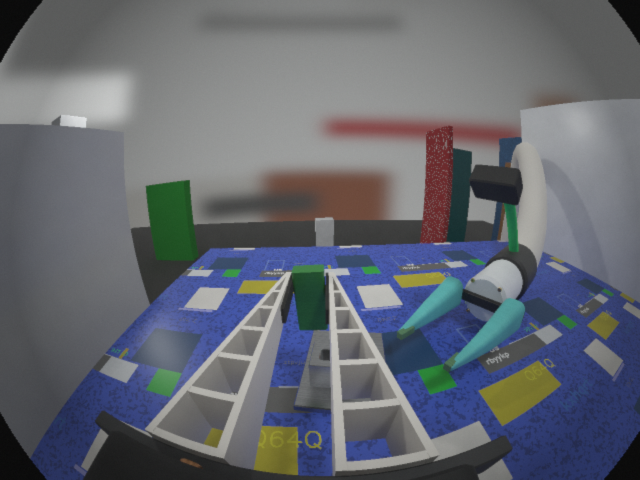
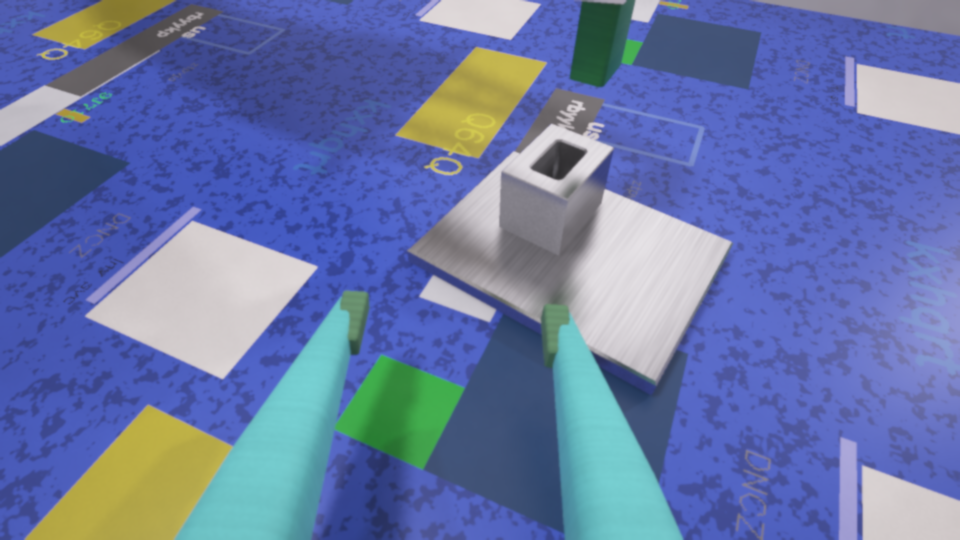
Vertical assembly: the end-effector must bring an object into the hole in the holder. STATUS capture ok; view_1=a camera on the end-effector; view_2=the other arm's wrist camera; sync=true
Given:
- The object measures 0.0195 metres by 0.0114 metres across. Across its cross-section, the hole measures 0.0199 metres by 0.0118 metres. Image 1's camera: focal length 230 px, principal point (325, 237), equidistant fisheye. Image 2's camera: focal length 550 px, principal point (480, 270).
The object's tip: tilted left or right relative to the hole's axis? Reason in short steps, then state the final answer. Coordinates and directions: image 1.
Tip at (313, 325)
30 mm back along its center line: (309, 287)
If it were straight, that would be at (312, 288)
The difference has a component of 2.7 px left
At about 1.58 px/mm, that's 2.7 / 1.58 = 1.7 mm
Its top leans asin(1.7 / 30) = 3° that way, so its tip points right
So: Right
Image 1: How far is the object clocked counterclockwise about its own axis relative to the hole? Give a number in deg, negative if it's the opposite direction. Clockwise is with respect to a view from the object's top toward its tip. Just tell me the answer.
7
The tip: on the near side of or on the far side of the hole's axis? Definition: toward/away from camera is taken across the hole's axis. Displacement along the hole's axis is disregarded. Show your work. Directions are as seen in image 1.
Image 1: tip at (313, 325), hole at (333, 354)
Image 2: tip at (595, 71), hole at (558, 158)
Let g be the gap along the axis, d the offset away from image 1's camera, and s the offset to the right in image 1
s ≈ -14.3 mm
In image 1 it looks 20.4 mm out along the axis: 0.7 g + 0.71 d + 0.04 s = 20.4
In image 2 it looks 28.4 mm out along the axis: 0.8 g - 0.18 d - 0.57 s = 28.4
Solving: g = 26.2 mm, d = 3.8 mm
So: Far side
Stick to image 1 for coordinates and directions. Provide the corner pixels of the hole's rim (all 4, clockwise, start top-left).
(321, 348), (347, 350), (346, 361), (319, 359)
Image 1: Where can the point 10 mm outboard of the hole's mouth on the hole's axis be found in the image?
(334, 345)
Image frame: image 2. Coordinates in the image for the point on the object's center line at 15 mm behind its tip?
(605, 23)
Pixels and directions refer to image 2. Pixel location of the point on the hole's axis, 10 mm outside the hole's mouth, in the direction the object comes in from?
(562, 134)
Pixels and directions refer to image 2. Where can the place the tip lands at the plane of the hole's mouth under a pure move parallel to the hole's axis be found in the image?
(583, 139)
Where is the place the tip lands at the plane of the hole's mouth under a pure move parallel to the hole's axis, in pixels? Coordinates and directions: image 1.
(314, 351)
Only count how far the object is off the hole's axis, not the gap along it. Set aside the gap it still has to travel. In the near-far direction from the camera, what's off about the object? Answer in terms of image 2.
It's too far from the camera.
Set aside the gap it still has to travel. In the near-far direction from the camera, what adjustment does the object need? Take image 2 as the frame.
Move it nearer the camera.
